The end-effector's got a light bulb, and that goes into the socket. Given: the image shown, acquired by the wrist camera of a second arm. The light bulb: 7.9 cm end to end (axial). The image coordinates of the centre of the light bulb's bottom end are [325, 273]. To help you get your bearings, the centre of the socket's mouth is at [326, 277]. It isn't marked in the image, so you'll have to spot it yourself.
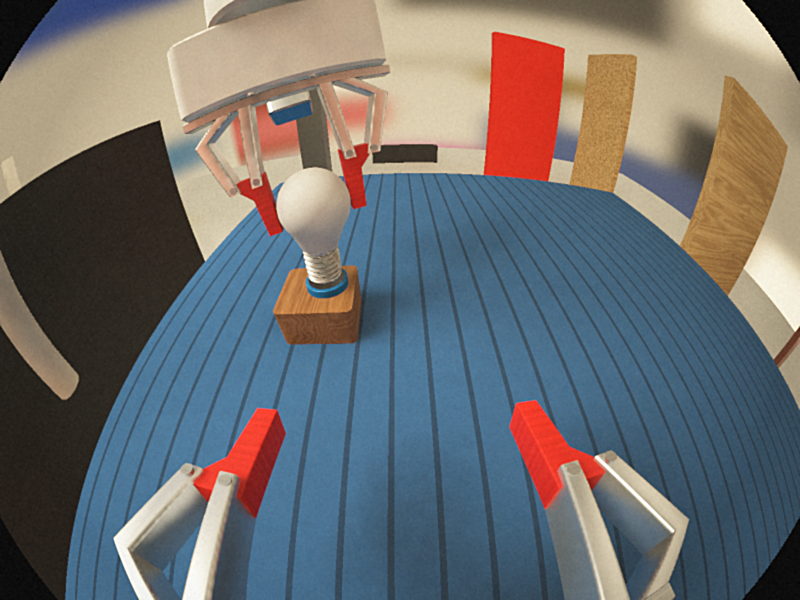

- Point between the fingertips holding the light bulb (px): [317, 217]
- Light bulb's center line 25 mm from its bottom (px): [320, 244]
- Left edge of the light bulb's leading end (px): [309, 276]
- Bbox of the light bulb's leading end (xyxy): [309, 264, 340, 283]
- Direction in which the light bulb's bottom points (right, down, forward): [-0.01, 0.74, 0.68]
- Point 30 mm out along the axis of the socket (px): [318, 243]
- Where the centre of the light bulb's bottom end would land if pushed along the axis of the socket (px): [326, 277]
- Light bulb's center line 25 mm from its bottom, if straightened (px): [319, 244]
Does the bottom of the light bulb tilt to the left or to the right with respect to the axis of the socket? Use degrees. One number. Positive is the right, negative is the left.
-1
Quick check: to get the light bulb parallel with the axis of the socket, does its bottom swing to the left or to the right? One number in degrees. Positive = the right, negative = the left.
1
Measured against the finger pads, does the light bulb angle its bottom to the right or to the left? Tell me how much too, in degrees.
8° left
